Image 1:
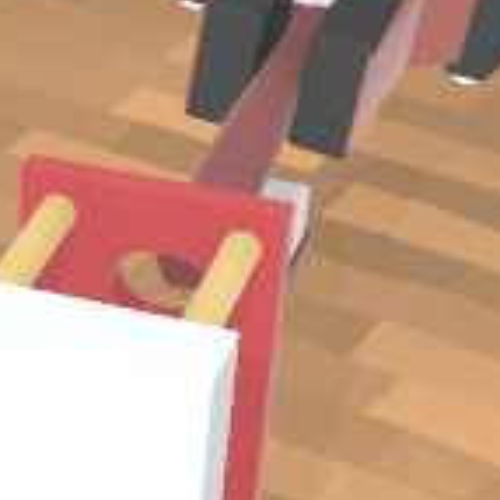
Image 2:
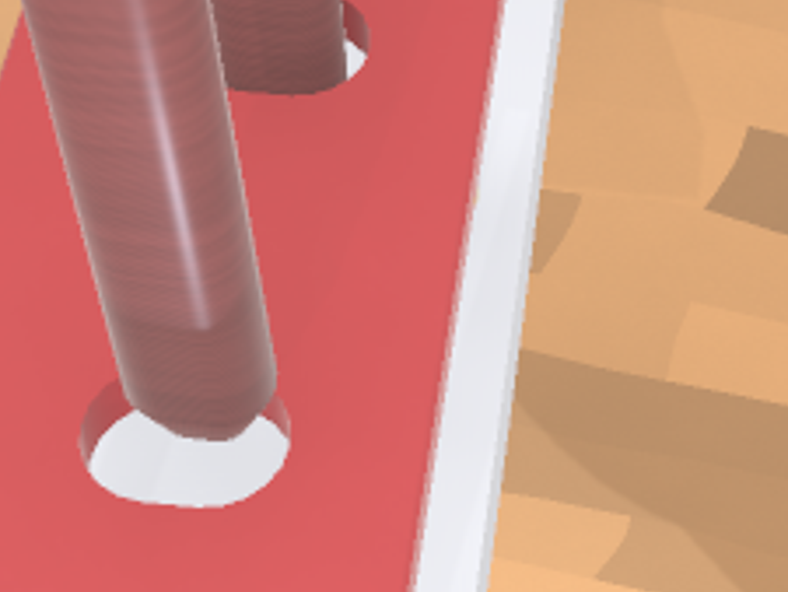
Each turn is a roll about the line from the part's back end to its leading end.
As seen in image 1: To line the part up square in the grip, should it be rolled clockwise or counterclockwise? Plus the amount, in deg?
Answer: Clockwise, 9°
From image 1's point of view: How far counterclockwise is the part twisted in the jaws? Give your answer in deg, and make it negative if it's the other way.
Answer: +9
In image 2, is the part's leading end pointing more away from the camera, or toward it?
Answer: Away
